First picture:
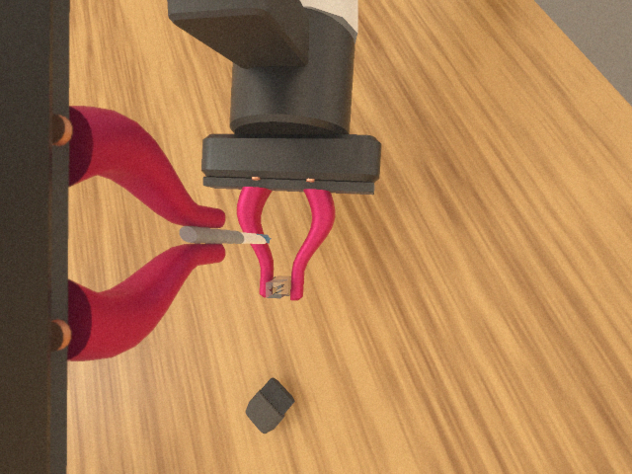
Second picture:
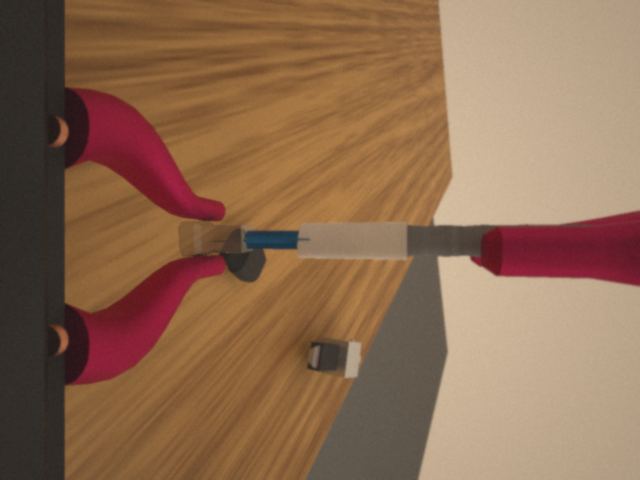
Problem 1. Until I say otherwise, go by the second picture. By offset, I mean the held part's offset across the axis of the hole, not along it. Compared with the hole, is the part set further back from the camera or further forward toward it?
Further forward
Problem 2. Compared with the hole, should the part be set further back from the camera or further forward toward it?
Further back
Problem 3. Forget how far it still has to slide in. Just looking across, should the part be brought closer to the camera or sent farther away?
farther away
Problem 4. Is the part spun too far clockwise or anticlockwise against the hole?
clockwise
